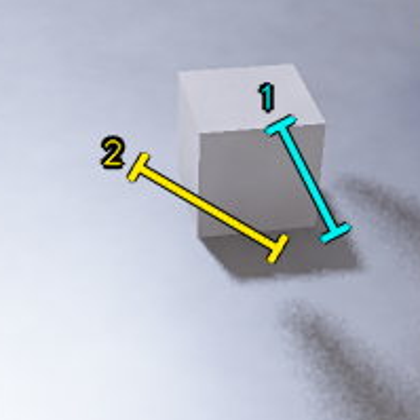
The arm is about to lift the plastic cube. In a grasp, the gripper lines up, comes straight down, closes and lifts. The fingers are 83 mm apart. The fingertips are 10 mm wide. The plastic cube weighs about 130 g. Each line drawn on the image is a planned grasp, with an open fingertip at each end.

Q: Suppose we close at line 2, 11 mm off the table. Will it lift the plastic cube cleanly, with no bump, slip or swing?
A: No.
